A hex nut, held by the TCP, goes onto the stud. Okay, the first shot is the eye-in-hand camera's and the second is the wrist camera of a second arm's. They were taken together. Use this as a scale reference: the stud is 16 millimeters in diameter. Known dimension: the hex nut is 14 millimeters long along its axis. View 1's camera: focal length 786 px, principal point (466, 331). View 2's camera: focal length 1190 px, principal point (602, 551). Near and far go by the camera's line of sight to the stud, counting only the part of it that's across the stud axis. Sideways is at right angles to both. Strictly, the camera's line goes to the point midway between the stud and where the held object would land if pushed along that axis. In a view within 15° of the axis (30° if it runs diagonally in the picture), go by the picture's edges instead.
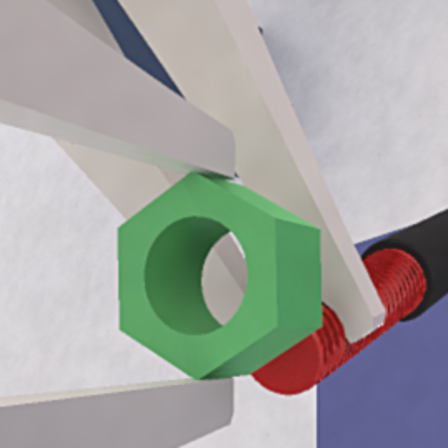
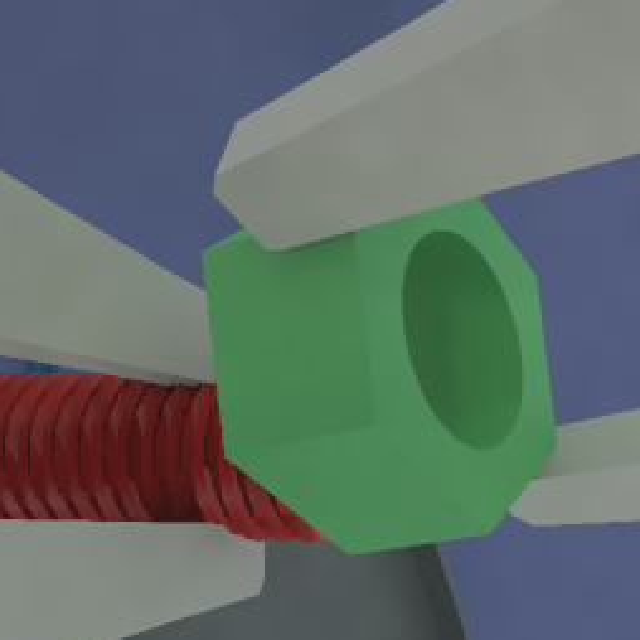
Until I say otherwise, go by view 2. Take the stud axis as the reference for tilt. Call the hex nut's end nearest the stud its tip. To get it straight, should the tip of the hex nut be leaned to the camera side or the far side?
Lean it 12.8° to the camera side.
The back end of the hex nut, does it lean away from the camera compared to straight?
No
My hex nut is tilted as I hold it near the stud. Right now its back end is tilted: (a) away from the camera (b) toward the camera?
b
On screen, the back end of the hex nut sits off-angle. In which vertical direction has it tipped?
Up
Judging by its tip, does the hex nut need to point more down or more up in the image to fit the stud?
up
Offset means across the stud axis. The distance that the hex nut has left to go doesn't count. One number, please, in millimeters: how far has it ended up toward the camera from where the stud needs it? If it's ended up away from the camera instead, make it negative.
+11.4 mm
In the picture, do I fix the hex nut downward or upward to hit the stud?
Fix it downward in the picture.
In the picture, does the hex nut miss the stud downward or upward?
It misses upward in the picture.
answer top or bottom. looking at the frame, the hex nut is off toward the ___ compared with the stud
top
